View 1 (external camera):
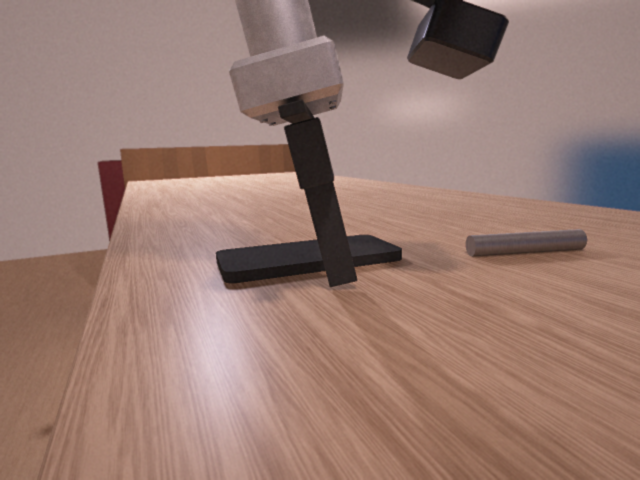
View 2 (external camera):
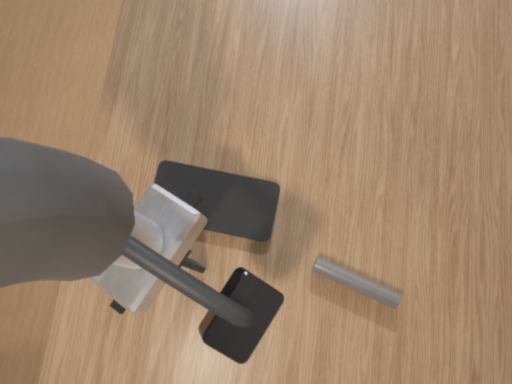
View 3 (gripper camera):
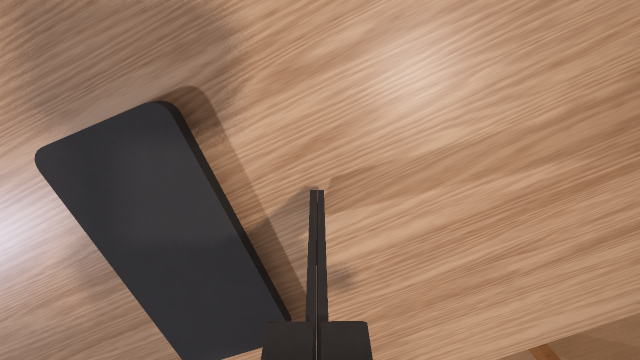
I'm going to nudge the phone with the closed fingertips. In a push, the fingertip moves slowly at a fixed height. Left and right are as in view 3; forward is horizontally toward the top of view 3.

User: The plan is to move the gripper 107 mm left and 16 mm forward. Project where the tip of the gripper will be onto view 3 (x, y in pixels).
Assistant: (97, 175)

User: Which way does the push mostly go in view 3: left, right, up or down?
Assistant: left

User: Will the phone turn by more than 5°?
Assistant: Yes.
